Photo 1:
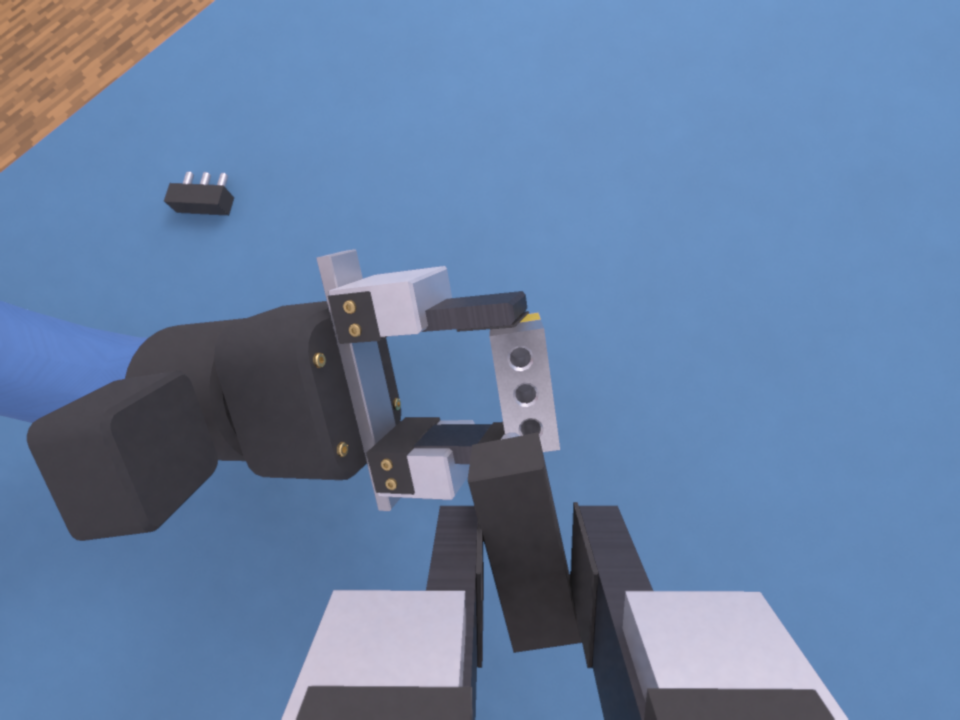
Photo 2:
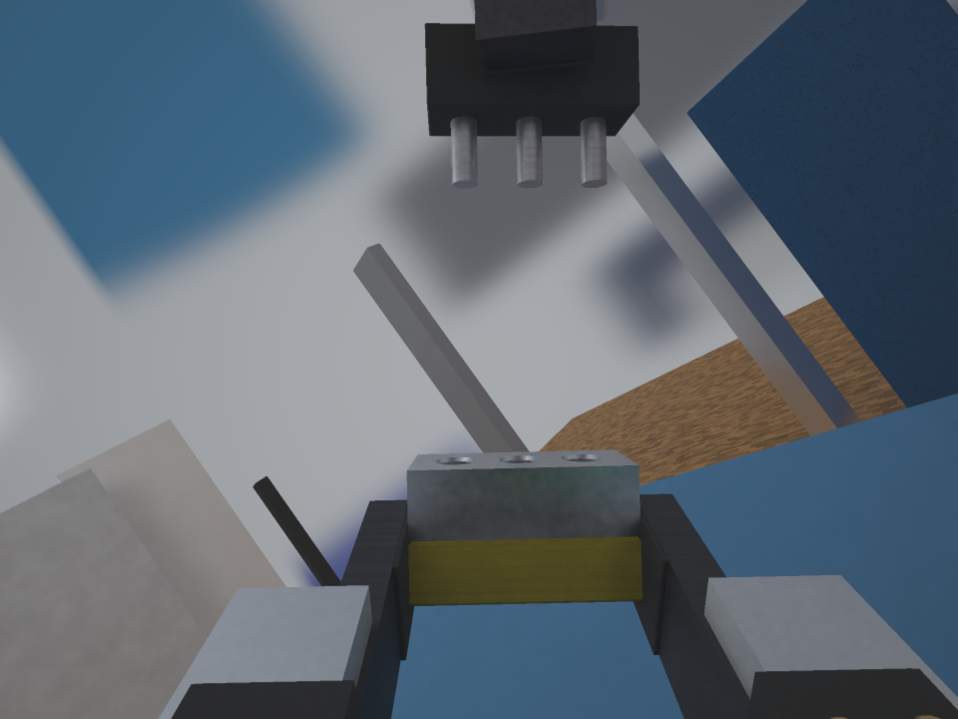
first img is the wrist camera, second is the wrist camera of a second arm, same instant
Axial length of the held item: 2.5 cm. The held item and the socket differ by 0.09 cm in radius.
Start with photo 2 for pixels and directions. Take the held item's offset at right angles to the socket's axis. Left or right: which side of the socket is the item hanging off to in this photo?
right

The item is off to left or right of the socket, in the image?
Right

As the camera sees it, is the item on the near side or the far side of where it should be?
the near side

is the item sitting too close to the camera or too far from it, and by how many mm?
too close to the camera, 3 mm

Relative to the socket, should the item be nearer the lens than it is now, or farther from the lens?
Farther
